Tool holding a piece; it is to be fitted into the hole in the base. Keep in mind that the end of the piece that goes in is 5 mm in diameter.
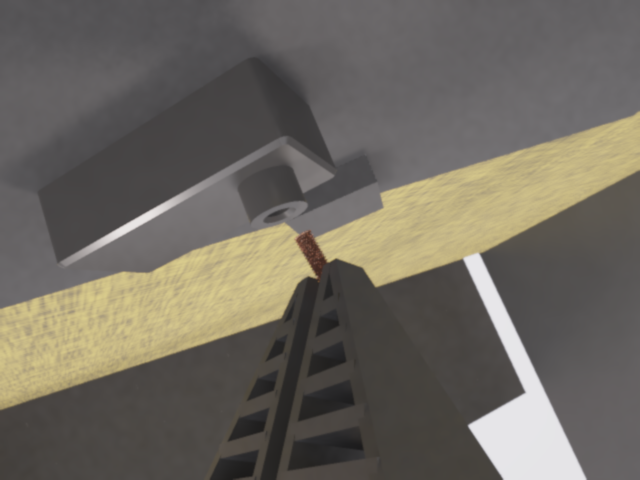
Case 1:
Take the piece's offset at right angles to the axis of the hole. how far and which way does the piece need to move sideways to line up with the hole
4 mm left
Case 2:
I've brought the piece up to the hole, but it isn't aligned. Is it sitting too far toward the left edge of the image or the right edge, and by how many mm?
The right edge, 4 mm
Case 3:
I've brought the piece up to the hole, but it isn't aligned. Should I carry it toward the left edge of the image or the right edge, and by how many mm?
The left edge, 4 mm
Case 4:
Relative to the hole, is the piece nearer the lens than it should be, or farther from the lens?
Farther
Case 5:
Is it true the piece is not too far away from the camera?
No
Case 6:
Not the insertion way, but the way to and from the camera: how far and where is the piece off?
3 mm too far from the camera
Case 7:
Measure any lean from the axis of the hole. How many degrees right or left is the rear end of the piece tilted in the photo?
8° right.
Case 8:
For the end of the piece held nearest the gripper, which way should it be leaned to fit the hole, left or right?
left
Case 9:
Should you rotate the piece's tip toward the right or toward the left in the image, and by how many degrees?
Toward the right, 8°
